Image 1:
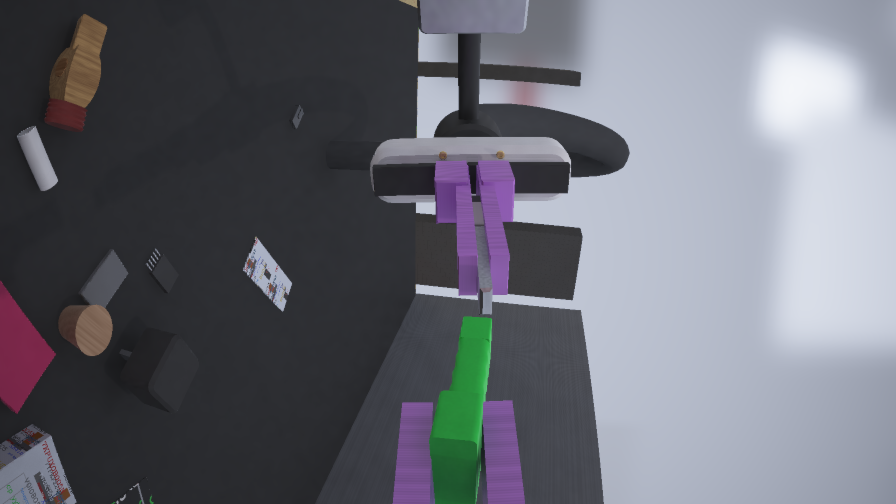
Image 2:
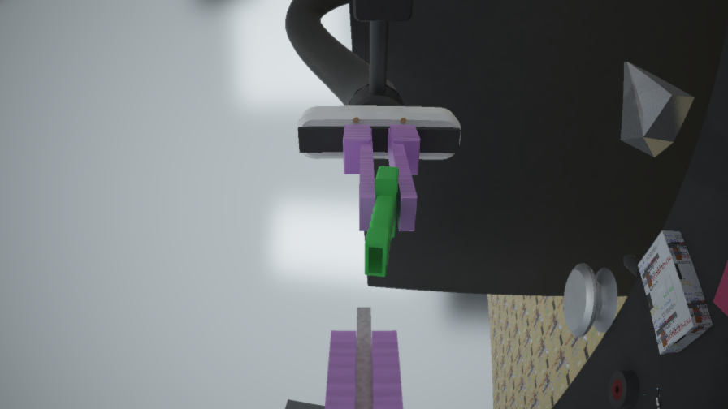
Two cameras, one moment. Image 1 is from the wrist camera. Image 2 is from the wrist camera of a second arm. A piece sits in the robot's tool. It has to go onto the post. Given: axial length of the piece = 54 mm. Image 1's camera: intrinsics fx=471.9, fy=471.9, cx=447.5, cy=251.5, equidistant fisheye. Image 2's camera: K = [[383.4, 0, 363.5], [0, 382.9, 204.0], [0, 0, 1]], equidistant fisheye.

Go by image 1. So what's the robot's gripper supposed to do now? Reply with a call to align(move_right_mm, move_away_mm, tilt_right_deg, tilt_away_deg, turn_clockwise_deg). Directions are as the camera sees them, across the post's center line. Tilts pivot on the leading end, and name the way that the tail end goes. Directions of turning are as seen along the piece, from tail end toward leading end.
align(4.0, 6.0, 8, 2, 0)

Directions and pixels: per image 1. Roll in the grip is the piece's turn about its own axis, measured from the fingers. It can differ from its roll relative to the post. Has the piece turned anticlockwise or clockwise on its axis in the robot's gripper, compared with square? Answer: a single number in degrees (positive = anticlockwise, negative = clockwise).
0
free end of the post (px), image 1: (486, 303)
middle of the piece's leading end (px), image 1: (477, 337)
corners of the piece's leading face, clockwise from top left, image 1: (463, 315), (492, 317), (490, 357), (463, 355)
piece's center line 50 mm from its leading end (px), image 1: (456, 466)
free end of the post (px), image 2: (364, 317)
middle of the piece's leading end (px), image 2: (375, 260)
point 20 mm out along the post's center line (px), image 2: (364, 280)
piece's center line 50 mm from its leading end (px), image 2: (387, 199)
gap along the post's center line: 25.8 mm
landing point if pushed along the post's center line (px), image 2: (377, 306)
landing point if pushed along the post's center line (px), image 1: (473, 291)
